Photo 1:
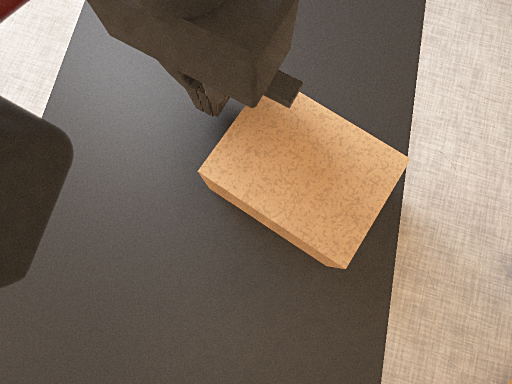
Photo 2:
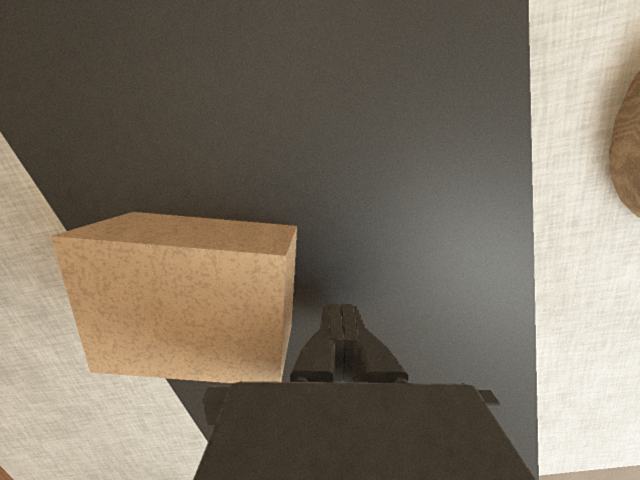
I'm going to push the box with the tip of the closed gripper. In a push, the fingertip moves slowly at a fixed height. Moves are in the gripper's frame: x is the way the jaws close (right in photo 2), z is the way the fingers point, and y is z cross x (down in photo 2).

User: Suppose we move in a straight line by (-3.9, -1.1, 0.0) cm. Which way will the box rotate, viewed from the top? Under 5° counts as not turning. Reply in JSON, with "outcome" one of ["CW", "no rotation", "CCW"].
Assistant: {"outcome": "no rotation"}
